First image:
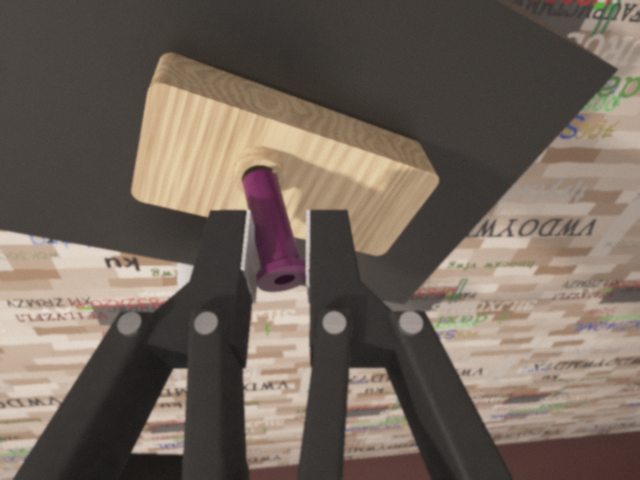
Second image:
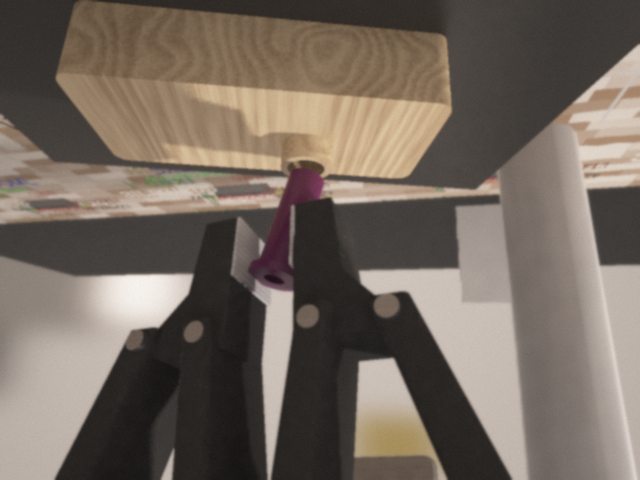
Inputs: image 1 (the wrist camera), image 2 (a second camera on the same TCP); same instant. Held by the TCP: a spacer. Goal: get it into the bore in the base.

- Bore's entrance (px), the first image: (260, 180)
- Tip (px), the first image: (260, 181)
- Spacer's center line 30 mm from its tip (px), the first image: (283, 275)
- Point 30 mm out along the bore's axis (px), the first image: (263, 256)
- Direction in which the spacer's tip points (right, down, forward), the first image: [-0.26, -0.84, 0.48]
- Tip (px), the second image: (306, 179)
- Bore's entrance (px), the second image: (305, 169)
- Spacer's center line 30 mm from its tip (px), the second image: (275, 275)
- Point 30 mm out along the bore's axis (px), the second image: (301, 275)
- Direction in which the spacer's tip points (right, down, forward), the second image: [0.25, -0.86, 0.45]
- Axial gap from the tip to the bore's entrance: 3 mm
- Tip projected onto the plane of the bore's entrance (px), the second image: (307, 171)
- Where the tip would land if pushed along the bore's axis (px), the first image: (260, 176)
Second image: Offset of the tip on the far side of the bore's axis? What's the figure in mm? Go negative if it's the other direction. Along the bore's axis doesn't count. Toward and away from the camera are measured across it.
1
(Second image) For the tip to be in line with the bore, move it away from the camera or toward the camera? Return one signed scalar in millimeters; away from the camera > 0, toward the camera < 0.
-1
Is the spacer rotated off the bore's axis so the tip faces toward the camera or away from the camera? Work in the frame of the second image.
Away
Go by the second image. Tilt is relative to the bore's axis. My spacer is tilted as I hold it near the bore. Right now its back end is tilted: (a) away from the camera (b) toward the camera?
b
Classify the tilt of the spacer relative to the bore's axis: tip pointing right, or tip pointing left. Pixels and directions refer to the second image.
Right
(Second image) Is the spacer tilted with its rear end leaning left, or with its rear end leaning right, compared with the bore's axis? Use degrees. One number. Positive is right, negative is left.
-13
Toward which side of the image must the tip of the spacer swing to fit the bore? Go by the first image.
Right
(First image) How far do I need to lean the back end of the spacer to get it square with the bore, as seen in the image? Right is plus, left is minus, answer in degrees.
-9°
